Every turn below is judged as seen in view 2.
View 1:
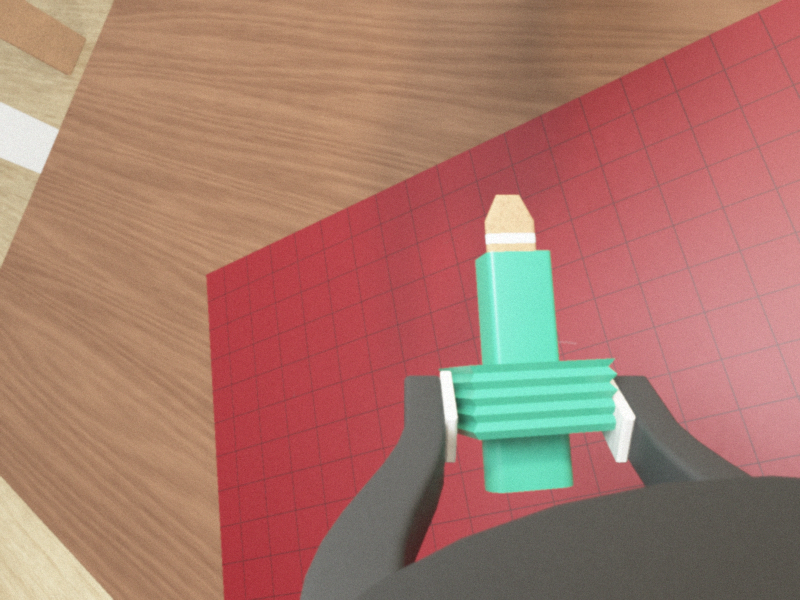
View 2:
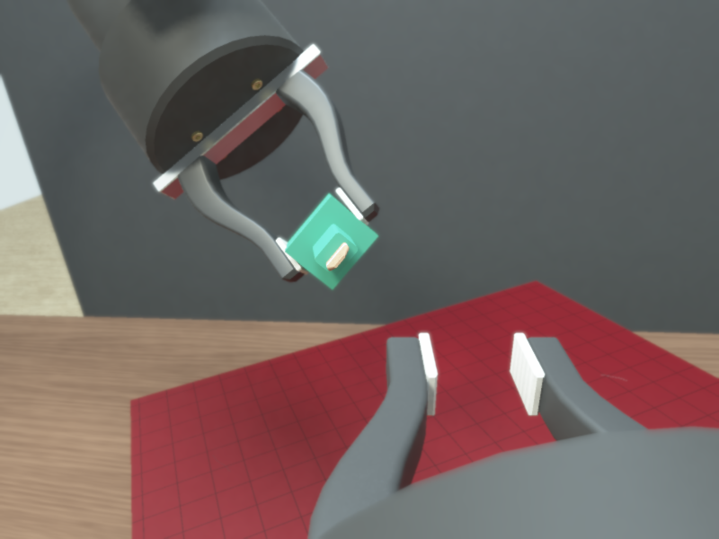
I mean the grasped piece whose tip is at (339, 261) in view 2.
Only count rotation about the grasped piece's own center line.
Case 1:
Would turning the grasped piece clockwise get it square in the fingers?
yes
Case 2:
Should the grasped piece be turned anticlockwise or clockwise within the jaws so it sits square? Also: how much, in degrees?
clockwise, 10.1 degrees
